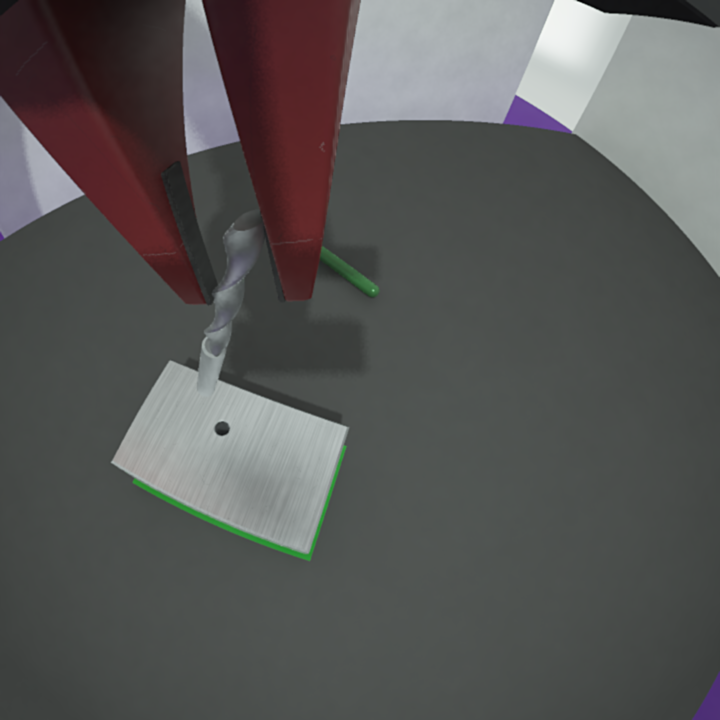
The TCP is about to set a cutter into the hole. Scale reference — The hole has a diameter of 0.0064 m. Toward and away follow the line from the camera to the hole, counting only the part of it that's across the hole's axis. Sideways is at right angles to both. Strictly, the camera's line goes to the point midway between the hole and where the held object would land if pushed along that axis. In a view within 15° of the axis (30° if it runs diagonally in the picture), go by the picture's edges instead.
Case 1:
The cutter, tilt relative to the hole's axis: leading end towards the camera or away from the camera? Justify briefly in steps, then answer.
Leading end at (205, 388)
50 mm back along its center line: (224, 307)
If it were straight, that would be at (162, 267)
The difference has a component of 48.6 px towards the camera
At about 3.5 px/mm, that's 48.6 / 3.5 = 13.9 mm
Its tail end leans asin(13.9 / 50) = 16° that way, so its leading end points away from the camera
=> away
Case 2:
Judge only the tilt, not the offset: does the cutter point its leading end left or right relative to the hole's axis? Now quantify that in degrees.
10° left
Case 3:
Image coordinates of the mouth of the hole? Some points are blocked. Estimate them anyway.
(221, 428)
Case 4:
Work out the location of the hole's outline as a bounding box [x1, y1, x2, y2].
[214, 420, 229, 435]
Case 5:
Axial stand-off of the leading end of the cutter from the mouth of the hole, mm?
33.0 mm
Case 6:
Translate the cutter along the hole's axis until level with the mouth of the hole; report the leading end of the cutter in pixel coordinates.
(223, 427)
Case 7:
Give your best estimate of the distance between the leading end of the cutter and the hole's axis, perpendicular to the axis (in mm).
0.6
